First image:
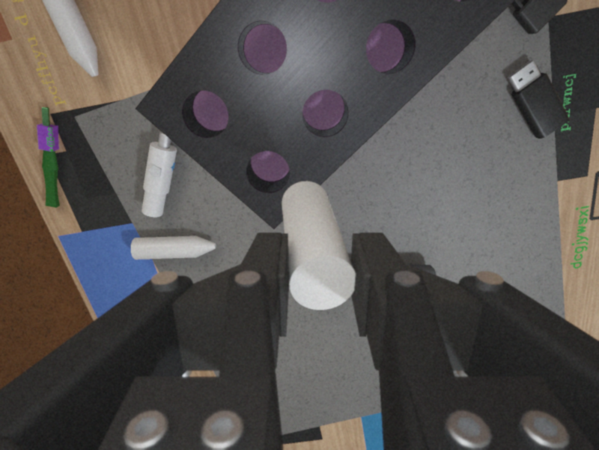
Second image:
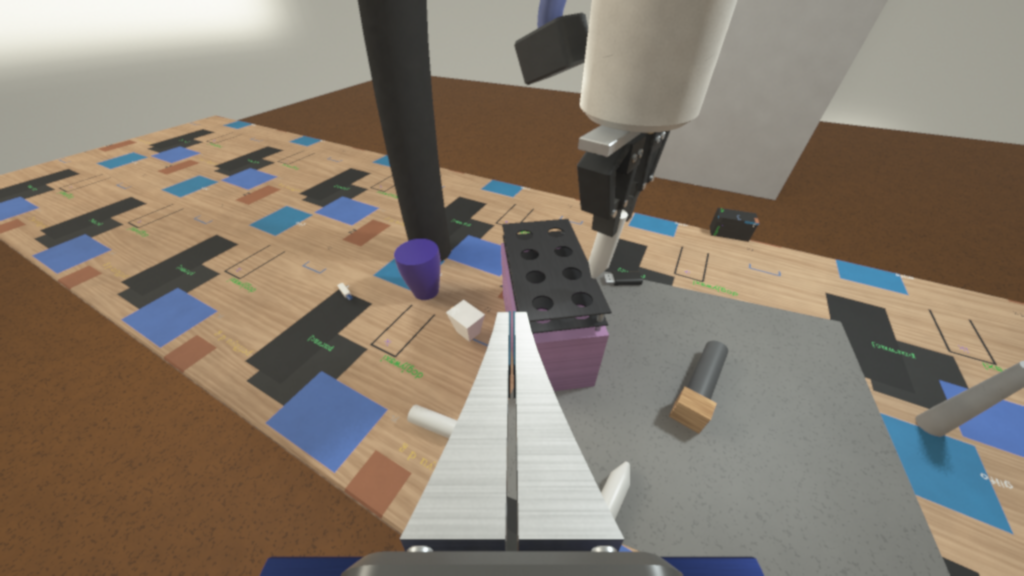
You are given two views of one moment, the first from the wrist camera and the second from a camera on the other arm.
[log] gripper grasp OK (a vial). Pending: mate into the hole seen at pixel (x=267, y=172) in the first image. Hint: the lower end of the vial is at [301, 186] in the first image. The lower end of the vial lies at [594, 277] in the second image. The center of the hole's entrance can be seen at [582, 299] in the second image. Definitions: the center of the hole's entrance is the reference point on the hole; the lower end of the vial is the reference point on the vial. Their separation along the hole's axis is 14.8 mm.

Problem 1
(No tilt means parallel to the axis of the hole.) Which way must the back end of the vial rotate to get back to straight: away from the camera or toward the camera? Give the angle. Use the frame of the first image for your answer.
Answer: Toward the camera, 3.6°

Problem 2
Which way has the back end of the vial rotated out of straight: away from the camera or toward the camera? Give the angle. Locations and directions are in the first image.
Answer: Away from the camera, 3.6°

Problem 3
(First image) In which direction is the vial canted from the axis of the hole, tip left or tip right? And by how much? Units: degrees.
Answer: Left, 5.7°

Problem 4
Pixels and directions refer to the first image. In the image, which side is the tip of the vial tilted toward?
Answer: Left

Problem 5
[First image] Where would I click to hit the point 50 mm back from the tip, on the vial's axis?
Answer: [318, 263]

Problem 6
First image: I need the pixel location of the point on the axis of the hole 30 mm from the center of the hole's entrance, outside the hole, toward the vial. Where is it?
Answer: [260, 198]

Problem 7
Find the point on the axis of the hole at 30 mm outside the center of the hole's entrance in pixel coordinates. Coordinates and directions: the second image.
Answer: [587, 270]

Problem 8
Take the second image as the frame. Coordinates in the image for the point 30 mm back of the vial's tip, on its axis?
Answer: [604, 246]

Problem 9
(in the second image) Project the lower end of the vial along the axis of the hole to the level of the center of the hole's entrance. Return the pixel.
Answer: [591, 290]

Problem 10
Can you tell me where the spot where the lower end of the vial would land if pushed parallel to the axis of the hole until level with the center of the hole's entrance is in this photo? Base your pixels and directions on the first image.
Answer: [301, 175]
